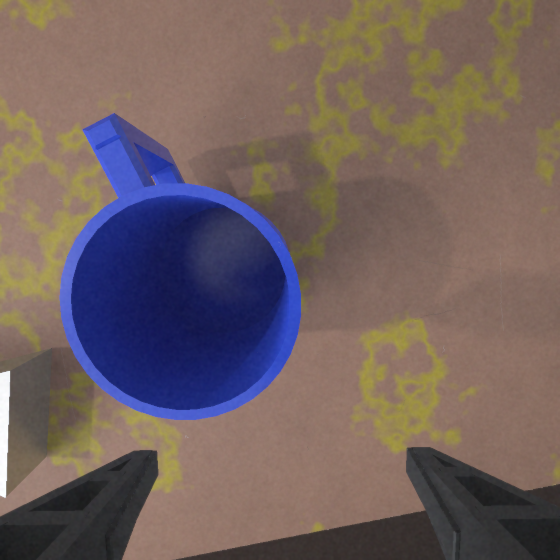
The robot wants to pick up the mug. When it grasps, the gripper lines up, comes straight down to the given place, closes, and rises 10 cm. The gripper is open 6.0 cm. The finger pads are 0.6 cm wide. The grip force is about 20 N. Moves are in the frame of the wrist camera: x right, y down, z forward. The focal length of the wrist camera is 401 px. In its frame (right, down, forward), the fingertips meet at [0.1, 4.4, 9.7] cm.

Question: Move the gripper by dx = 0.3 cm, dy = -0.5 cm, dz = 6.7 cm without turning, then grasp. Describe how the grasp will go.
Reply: A finger hits the mug on the way in.

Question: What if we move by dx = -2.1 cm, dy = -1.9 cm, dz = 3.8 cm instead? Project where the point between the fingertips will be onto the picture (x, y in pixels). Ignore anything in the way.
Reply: [219, 353]

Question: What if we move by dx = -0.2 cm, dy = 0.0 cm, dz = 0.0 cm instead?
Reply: [273, 460]
